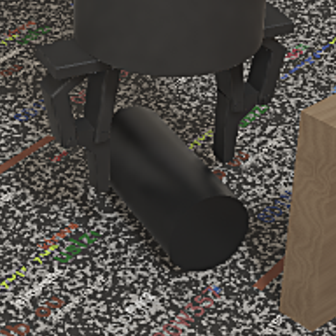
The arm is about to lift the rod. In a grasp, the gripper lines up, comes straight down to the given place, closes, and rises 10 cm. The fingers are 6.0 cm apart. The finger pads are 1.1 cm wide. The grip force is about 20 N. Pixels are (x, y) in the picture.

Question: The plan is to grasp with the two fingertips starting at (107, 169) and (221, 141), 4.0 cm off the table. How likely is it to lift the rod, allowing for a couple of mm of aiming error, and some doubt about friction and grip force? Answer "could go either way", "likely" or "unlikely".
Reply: unlikely
